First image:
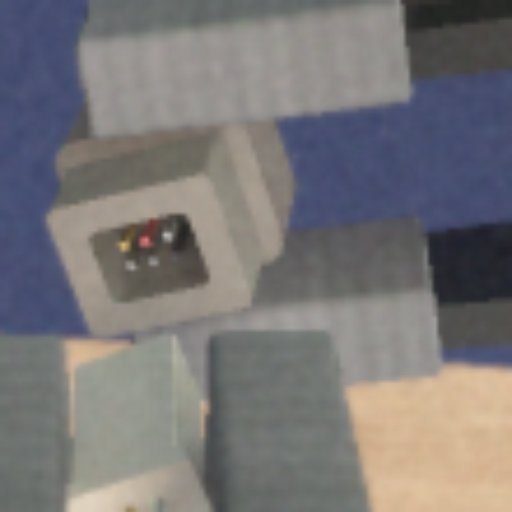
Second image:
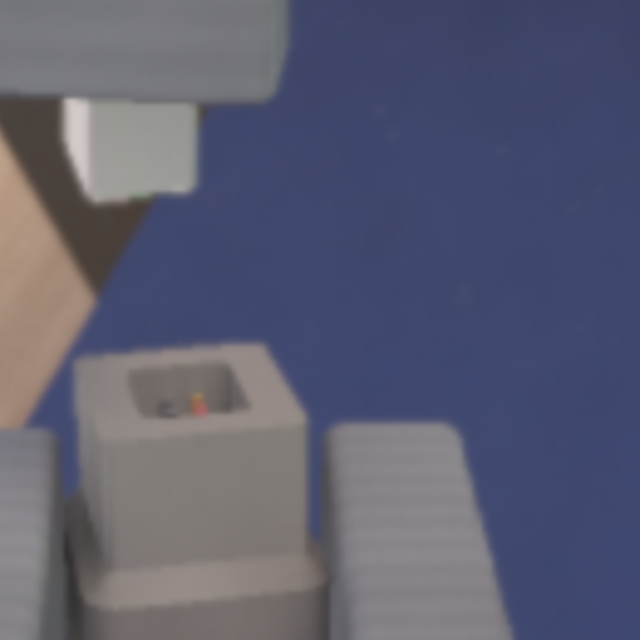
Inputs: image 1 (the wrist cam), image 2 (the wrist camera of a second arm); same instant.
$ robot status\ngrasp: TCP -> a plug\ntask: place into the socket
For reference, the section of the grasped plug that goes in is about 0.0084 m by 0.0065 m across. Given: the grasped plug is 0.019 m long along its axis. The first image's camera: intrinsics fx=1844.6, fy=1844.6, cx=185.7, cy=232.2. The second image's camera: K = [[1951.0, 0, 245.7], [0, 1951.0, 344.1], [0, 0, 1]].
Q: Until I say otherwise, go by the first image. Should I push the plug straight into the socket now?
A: No. Tilt the plug's rear end 9.5 degrees left and 5.0 degrees away from the camera, pivoting on its leading end. Turn it 2.7 degrees clockwise, as seen from its rear end. Shift the plug 2.3 mm left and 2.2 mm toward the camera. Then slide it straight in.

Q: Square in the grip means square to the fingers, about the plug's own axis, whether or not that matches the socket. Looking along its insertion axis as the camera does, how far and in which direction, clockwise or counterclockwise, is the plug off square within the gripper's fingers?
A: It's 20.8° counterclockwise off square in the fingers.

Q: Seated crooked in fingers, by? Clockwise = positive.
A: -20.8°

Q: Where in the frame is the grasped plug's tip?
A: [137, 381]

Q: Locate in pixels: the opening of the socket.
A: [149, 259]

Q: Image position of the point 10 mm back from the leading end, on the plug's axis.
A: [138, 449]

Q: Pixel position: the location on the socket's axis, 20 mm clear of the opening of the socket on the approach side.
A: [104, 383]

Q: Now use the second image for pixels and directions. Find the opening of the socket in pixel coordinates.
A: [186, 389]

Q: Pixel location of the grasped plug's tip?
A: [130, 168]

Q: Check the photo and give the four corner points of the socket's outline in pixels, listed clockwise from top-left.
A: [121, 369], [227, 360], [254, 410], [141, 420]

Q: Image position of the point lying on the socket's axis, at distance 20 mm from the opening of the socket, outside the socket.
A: [176, 82]

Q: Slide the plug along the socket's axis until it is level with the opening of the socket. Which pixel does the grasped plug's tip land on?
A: [139, 397]

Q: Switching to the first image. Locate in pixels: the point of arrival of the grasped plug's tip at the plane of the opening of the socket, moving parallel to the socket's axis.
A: [168, 288]

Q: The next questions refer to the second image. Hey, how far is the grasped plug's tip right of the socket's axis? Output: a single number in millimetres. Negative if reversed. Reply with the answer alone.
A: -3.0

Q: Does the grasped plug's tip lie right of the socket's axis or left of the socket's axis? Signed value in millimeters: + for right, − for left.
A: -3.0
